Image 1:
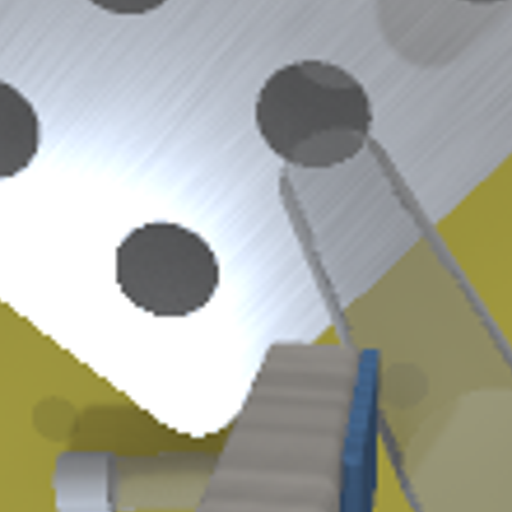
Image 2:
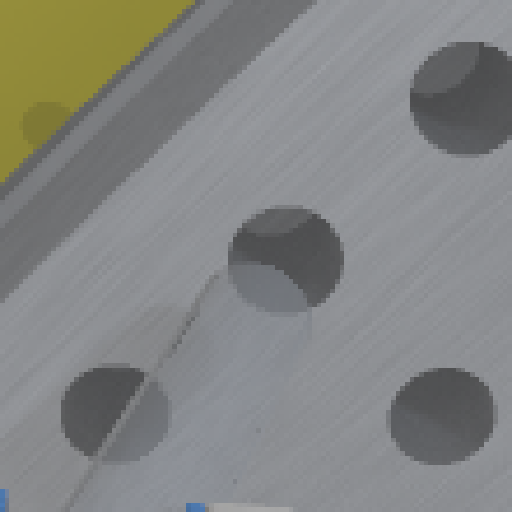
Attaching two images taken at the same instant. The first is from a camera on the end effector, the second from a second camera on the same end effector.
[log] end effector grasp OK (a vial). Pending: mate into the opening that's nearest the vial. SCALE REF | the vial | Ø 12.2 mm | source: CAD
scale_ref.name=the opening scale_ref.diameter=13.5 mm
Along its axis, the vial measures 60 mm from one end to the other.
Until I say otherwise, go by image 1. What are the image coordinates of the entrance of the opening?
(313, 115)

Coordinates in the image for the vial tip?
(335, 179)

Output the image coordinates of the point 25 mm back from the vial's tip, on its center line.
(383, 271)

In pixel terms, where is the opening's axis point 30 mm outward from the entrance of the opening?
(275, 227)

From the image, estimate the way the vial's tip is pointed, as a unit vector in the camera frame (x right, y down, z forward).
[-0.23, -0.51, 0.83]

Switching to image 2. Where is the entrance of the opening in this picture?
(286, 261)

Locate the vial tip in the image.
(257, 311)

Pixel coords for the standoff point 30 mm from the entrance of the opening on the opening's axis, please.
(309, 373)

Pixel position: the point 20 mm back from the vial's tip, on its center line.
(207, 401)

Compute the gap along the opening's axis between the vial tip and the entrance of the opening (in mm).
16.8

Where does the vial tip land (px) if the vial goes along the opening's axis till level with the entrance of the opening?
(248, 254)

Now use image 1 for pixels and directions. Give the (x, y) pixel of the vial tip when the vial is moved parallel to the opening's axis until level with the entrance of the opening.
(351, 121)

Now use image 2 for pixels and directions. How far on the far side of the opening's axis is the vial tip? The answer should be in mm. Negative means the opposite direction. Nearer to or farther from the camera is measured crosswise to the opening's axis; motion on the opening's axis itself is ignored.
-1.7

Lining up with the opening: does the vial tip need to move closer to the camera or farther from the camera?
farther

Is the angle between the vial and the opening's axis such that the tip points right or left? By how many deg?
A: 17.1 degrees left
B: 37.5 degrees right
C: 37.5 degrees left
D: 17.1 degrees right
D

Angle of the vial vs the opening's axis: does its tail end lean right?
no

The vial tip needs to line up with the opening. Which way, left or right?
right

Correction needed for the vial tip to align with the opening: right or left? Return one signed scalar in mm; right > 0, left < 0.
4.1

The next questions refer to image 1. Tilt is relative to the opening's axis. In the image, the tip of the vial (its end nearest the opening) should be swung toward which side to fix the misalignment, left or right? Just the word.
right

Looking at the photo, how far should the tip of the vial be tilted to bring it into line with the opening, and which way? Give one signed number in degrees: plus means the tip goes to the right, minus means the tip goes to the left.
14.7°
